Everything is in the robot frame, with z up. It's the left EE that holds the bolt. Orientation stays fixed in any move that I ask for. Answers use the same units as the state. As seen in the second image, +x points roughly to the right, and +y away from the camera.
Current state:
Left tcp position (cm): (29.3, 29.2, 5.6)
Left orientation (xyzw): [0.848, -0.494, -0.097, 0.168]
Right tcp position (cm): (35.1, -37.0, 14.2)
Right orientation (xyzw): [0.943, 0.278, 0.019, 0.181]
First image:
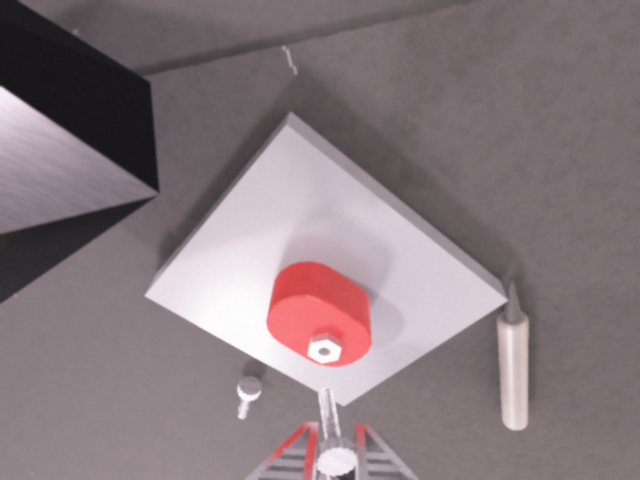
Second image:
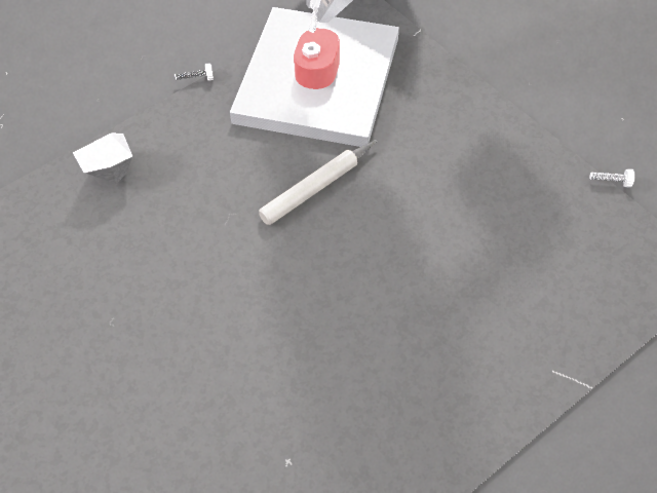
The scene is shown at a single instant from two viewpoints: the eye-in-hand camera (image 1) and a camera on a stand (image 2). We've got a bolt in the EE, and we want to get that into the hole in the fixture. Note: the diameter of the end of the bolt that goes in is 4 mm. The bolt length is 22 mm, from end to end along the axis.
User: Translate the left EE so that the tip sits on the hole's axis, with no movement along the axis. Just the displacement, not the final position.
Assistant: (-0.1, 0.1, 0.0)
